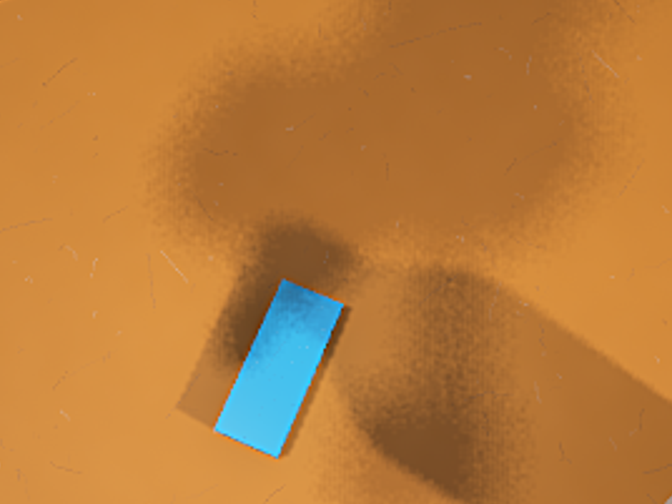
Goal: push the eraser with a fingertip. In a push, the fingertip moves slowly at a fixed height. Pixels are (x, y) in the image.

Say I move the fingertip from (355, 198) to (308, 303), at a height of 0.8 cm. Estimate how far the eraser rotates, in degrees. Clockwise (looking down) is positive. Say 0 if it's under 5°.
0

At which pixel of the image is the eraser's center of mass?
(280, 369)

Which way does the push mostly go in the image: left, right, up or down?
down
